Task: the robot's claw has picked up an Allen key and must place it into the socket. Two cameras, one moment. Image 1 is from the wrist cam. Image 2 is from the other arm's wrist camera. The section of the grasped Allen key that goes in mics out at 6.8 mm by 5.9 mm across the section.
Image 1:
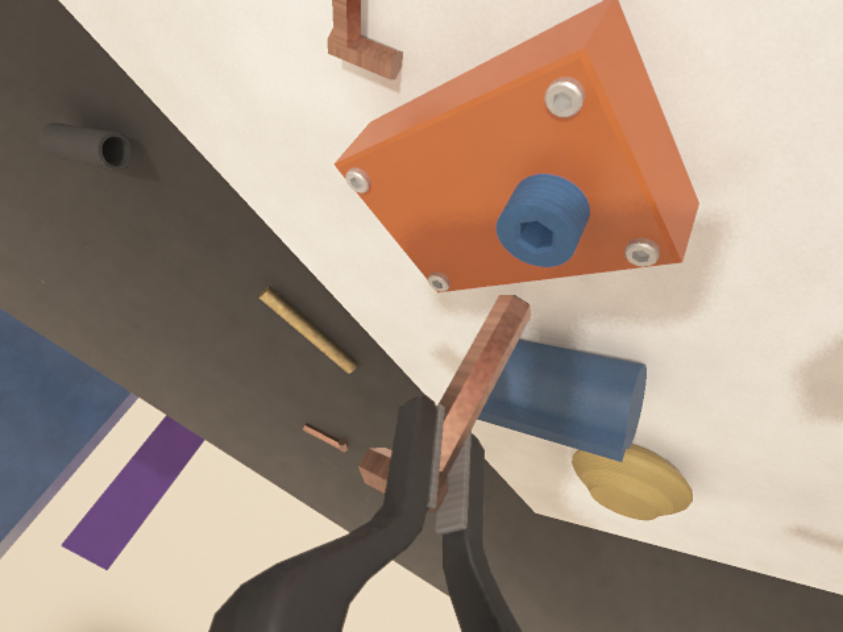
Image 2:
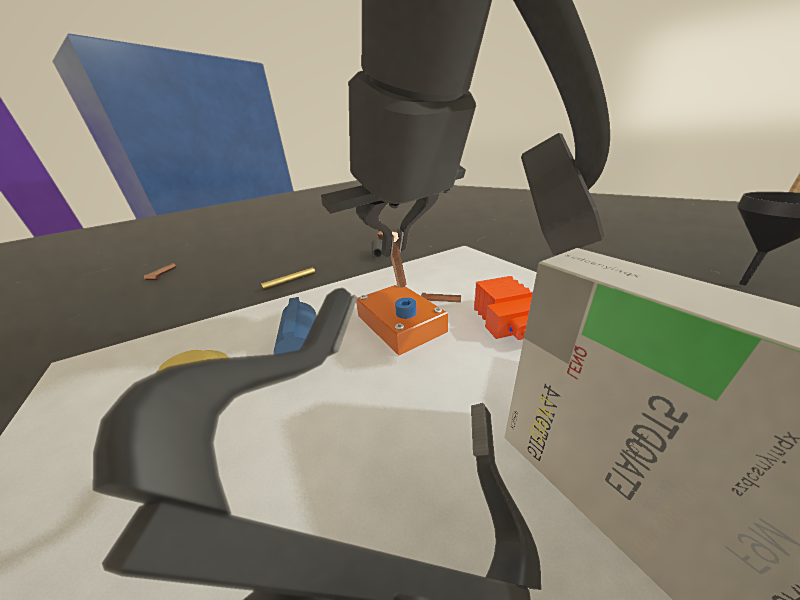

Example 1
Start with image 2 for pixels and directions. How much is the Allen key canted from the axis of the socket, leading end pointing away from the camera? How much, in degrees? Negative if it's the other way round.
-4

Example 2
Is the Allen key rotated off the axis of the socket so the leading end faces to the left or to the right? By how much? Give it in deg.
Right, 8°

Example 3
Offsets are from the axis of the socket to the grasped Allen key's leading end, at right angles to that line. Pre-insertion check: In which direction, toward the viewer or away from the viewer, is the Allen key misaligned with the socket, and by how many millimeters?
Toward the viewer, 2.0 mm
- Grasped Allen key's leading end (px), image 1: [516, 303]
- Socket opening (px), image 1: [534, 237]
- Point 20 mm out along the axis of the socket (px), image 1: [495, 316]
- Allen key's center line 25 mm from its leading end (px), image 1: [450, 425]
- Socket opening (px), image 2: [405, 302]
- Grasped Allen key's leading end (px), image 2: [402, 285]
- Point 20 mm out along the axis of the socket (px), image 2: [403, 278]
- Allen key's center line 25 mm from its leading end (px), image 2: [394, 252]
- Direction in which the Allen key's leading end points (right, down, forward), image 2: [0.19, 0.88, 0.44]
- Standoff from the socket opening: 15.0 mm
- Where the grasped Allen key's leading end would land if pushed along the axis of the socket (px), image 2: [403, 304]
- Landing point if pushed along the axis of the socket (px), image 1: [544, 245]

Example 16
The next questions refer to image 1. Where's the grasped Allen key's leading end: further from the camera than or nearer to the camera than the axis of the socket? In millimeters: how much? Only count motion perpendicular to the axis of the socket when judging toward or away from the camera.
Further, 1.0 mm
